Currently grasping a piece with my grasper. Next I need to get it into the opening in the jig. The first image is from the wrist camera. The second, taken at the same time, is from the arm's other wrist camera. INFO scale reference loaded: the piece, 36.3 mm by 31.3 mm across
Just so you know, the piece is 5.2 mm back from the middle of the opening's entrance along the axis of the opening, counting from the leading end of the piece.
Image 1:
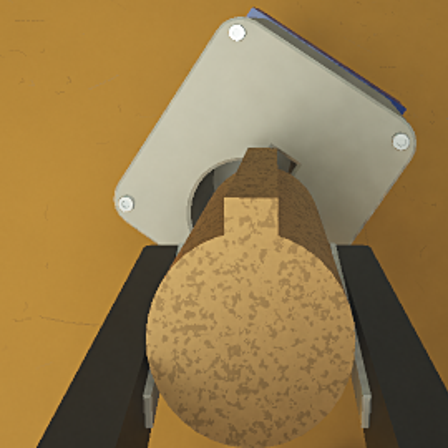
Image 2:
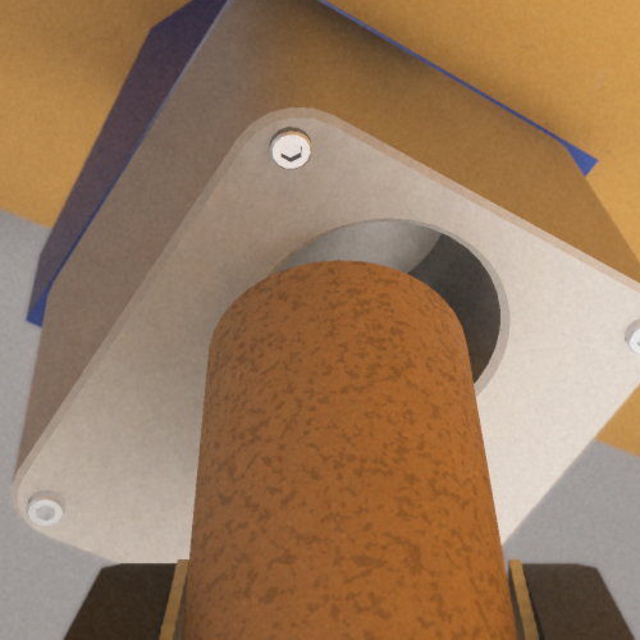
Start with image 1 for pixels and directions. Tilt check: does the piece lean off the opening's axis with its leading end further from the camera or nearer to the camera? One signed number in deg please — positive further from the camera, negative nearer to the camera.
8

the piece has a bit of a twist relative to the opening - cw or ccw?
ccw

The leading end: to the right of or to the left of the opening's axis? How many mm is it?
right, 5 mm

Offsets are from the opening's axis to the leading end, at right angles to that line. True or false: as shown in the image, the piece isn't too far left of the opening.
True
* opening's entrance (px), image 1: [244, 215]
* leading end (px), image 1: [262, 224]
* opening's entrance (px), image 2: [378, 336]
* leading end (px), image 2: [338, 362]
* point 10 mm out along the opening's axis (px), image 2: [390, 384]
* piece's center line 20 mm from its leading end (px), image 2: [343, 492]
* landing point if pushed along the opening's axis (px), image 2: [333, 337]
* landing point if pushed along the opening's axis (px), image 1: [264, 217]

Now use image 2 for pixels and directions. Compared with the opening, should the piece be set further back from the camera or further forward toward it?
Further back
